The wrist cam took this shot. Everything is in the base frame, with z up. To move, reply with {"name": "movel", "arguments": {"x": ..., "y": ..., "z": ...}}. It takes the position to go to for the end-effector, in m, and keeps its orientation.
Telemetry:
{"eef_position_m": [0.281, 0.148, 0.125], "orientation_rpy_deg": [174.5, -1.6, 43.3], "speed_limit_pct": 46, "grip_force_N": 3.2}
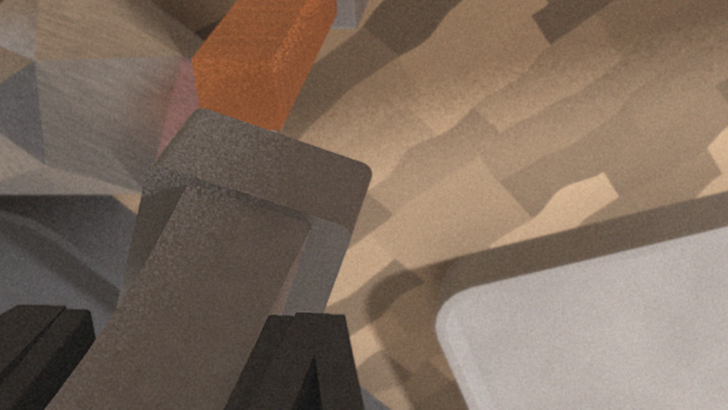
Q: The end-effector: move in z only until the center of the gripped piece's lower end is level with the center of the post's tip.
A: {"name": "movel", "arguments": {"x": 0.281, "y": 0.148, "z": 0.108}}
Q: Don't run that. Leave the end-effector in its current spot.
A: {"name": "movel", "arguments": {"x": 0.281, "y": 0.148, "z": 0.125}}
